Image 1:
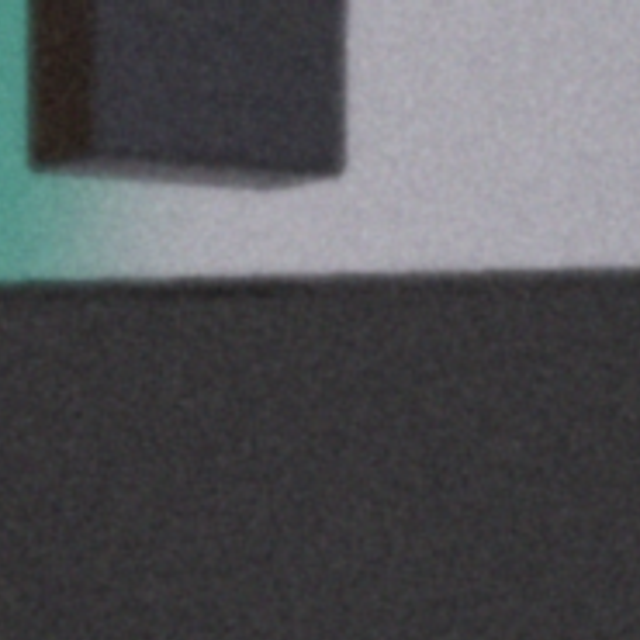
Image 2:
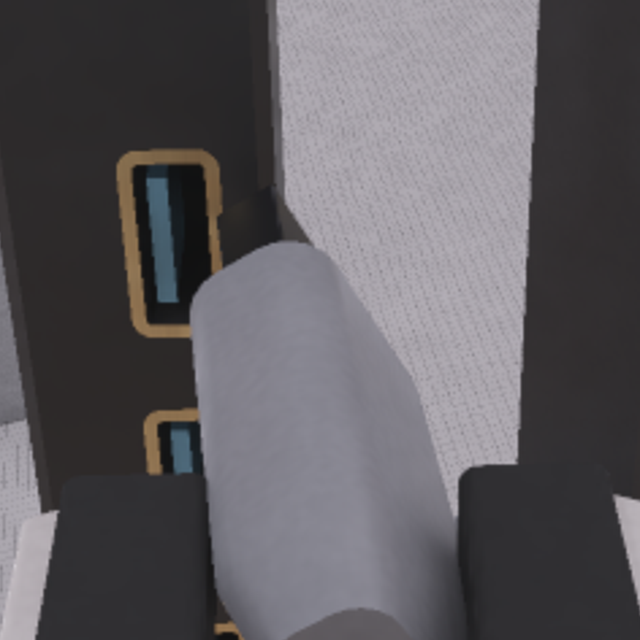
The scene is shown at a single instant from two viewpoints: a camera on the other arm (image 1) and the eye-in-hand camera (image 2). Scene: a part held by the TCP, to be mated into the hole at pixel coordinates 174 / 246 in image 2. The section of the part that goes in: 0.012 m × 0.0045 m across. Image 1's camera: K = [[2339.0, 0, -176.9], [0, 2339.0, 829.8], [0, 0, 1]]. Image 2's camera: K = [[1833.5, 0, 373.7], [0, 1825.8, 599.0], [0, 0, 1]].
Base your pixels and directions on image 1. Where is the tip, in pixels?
(188,176)

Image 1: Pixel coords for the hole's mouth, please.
(157,306)

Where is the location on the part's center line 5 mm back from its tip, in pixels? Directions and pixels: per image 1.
(188,38)

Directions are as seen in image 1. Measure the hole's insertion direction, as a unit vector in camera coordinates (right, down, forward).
[0.02, 1.00, 0.03]

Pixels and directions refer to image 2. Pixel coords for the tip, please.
(289,267)

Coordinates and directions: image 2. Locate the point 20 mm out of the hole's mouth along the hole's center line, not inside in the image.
(157,403)

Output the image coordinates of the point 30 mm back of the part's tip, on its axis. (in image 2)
(338,525)

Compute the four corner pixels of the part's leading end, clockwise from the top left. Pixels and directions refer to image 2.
(213,215), (272,181), (361,316), (305,347)

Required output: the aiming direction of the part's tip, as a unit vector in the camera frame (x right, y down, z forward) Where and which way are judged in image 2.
[-0.13, -0.62, 0.78]

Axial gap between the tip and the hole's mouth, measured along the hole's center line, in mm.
3 mm

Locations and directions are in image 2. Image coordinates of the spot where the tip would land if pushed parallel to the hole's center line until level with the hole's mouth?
(289,243)

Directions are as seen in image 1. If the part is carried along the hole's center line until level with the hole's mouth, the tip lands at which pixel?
(190,264)

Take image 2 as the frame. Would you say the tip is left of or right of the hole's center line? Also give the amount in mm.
Right, 8 mm

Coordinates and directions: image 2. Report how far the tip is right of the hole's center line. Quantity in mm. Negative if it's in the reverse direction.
+8

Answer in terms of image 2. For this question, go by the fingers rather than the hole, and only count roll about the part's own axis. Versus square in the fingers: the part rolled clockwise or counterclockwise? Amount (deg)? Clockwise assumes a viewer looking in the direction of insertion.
Counterclockwise, 29°

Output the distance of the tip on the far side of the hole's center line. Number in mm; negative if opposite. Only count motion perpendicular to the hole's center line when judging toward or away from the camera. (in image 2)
-1

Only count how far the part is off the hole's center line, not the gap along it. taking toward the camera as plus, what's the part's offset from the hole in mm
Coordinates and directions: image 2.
+1 mm

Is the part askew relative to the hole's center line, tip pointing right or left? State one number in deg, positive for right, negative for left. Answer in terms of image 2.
-5

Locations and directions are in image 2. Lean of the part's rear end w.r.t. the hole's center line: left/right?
Right

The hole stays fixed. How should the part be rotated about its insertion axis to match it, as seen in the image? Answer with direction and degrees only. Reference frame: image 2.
clockwise 29 degrees

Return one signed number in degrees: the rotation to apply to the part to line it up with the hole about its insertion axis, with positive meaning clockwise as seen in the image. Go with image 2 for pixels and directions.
29

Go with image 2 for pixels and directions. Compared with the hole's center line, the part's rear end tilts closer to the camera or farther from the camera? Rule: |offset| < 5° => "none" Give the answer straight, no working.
none

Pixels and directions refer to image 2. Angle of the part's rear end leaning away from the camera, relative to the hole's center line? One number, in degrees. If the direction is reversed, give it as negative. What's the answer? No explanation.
-1

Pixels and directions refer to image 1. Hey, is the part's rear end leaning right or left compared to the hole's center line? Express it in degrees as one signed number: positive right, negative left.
+1
